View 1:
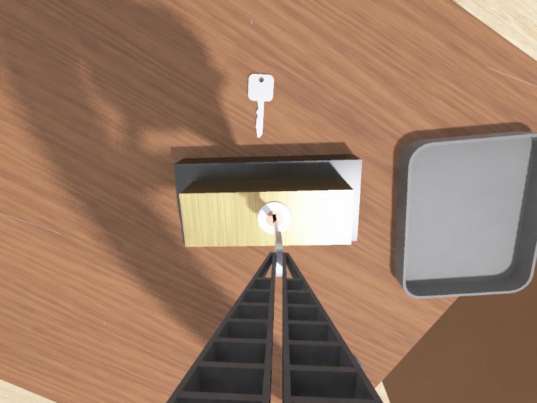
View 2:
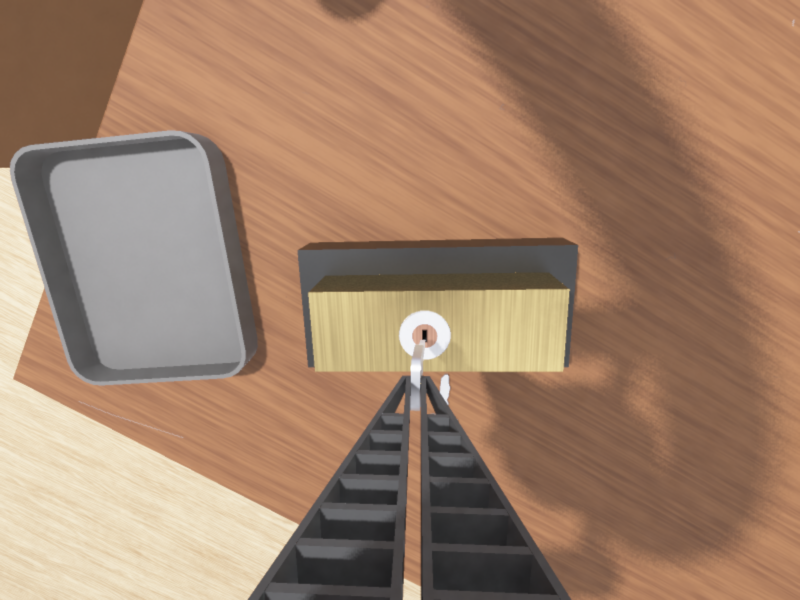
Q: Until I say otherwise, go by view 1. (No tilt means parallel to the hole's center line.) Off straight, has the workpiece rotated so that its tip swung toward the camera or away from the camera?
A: Toward the camera

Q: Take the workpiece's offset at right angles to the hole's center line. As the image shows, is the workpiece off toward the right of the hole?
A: Yes

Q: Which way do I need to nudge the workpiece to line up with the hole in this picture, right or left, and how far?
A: Left, 0.8 mm

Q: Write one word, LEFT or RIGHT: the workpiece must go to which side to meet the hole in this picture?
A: LEFT

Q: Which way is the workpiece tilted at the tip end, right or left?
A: Left

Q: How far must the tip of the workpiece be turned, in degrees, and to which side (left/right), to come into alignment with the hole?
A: 2 degrees, right

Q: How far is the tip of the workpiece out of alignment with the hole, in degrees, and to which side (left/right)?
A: 2 degrees, left
